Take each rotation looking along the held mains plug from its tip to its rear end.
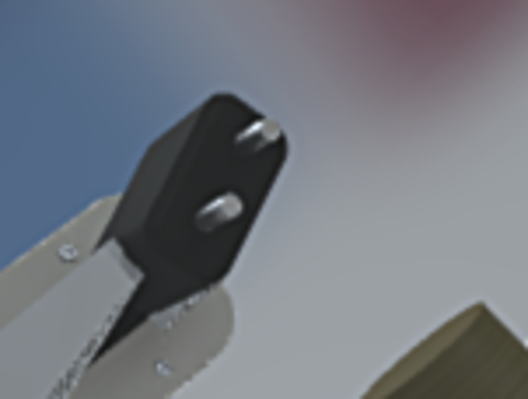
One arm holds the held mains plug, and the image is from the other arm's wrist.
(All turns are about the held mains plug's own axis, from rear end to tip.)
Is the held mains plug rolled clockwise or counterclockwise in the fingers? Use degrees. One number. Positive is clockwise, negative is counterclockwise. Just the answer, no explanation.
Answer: -23
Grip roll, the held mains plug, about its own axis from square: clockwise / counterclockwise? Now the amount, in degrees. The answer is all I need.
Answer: Counterclockwise, 23°
